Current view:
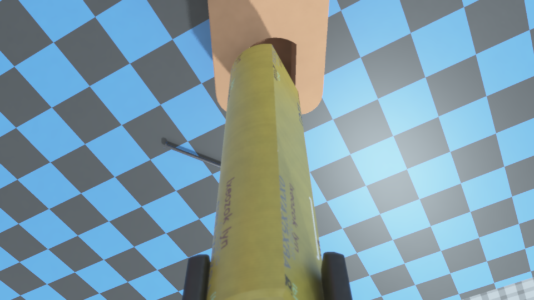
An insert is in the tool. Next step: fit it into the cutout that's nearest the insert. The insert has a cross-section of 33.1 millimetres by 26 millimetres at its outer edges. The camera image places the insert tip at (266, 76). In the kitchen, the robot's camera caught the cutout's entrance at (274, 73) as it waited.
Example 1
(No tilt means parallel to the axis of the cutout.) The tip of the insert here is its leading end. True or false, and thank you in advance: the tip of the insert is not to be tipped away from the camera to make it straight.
False
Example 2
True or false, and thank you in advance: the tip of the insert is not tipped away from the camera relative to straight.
True
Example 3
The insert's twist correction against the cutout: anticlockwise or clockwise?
The twist correction is clockwise.
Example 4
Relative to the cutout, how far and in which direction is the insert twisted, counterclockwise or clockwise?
It's twisted 27° counterclockwise.
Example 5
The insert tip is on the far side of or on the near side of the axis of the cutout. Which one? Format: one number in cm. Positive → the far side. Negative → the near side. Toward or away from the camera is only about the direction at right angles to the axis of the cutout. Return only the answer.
-0.28
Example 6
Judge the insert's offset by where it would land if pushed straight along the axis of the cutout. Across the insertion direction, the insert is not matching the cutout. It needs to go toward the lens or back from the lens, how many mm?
Back from the lens, 2.8 mm.
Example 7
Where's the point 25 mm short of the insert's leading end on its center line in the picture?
(267, 107)
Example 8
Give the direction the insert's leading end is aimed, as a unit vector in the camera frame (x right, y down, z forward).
[-0.02, -0.65, 0.76]
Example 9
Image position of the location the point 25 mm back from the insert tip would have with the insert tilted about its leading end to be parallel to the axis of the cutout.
(267, 99)
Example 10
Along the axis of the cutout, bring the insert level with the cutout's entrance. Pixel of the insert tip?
(266, 68)
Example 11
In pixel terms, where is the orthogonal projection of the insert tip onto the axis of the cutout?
(275, 81)
